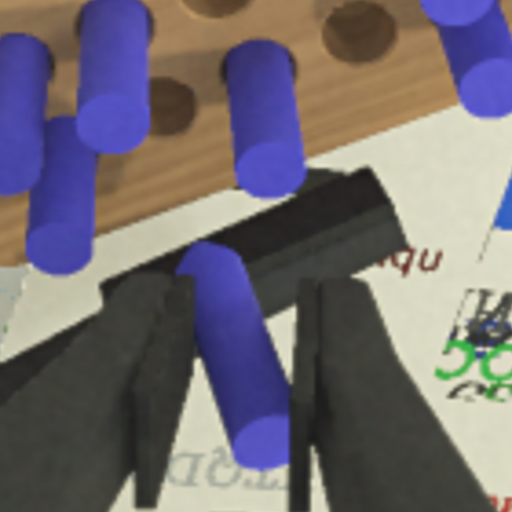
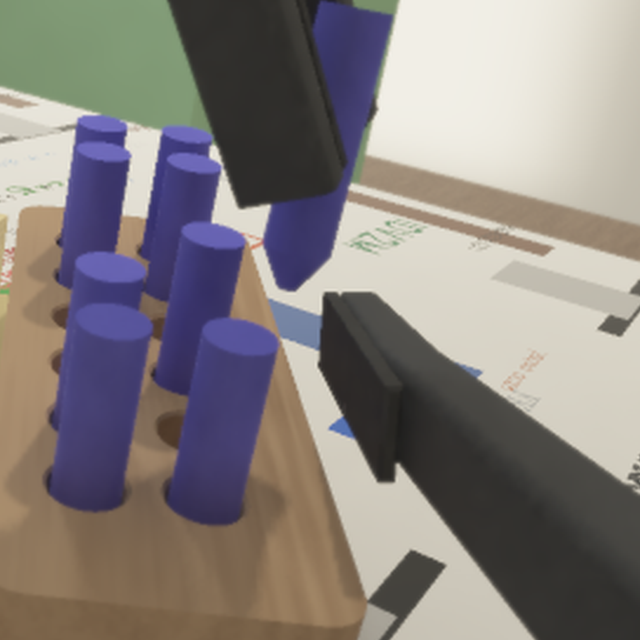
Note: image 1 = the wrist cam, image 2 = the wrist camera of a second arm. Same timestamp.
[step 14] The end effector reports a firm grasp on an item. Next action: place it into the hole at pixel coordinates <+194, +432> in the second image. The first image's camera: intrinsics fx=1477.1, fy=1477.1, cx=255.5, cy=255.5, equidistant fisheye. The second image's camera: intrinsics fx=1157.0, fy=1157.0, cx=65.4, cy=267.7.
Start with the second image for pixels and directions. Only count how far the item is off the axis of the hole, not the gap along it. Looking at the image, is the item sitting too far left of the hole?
No
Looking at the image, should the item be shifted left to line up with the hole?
Yes
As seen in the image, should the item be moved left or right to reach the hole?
Left
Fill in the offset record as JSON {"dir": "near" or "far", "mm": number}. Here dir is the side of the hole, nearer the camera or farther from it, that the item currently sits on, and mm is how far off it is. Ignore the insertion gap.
{"dir": "far", "mm": 3}
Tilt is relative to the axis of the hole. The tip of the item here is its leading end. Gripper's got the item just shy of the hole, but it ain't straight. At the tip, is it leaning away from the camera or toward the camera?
Toward
